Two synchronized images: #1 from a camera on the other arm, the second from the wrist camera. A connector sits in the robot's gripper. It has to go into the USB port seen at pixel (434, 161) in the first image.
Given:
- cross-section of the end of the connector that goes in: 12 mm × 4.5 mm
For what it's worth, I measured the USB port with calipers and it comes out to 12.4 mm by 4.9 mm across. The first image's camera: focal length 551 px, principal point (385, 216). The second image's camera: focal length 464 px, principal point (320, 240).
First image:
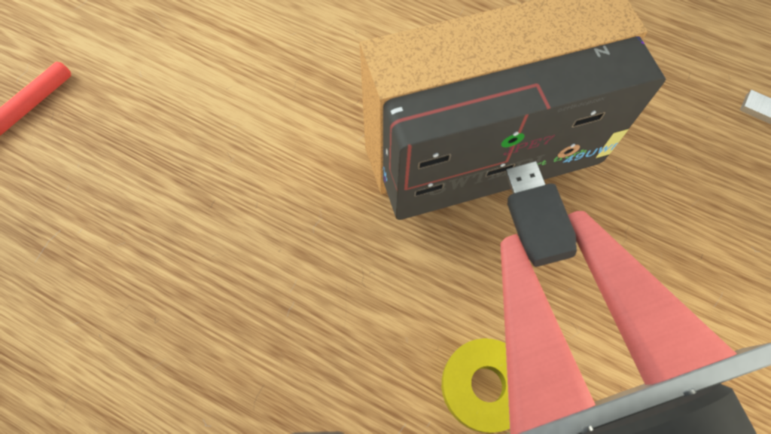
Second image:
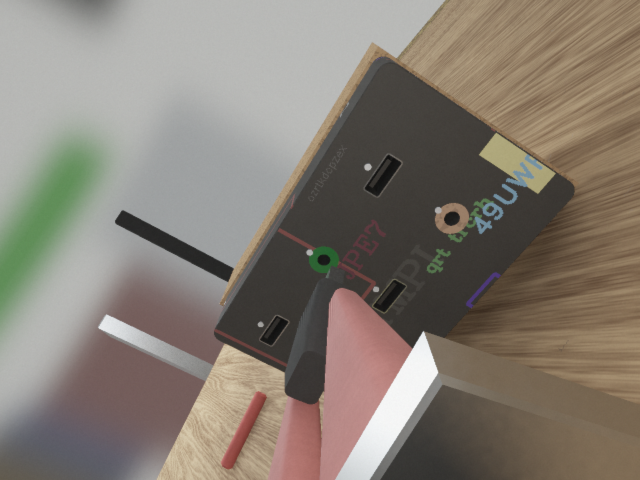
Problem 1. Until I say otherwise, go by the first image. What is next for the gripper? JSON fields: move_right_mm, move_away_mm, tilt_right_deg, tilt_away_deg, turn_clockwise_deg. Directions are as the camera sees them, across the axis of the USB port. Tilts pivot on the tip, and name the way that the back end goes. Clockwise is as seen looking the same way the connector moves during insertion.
{"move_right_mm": -29.7, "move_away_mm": -13.5, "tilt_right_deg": 4, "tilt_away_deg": 6, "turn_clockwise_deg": 10}
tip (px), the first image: (520, 167)
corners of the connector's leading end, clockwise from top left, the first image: (506, 169), (536, 160), (535, 166), (505, 174)
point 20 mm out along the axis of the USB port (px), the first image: (451, 206)
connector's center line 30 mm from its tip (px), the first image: (546, 235)
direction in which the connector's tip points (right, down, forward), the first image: [-0.21, -0.87, 0.45]
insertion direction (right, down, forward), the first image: [-0.29, -0.88, 0.37]
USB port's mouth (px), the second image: (274, 330)
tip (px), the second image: (330, 283)
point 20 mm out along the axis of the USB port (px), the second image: (266, 370)
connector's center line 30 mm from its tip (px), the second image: (316, 350)
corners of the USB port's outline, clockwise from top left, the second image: (276, 315), (289, 321), (271, 346), (259, 339)
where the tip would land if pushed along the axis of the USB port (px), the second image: (331, 265)
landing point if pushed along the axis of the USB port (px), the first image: (510, 144)
